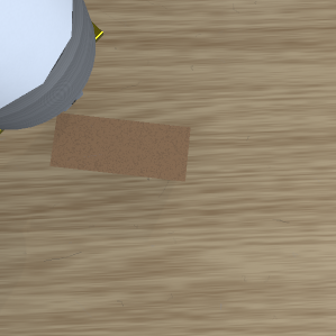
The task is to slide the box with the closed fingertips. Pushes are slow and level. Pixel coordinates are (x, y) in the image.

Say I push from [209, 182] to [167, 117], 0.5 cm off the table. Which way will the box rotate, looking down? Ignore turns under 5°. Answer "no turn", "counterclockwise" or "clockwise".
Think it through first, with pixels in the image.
In the image, it goes mostly up.
The center of mass is at [123, 148].
The push's line passes right of the center of mass.
Pushing up, right of the center of mass, turns it counterclockwise.
Answer: counterclockwise
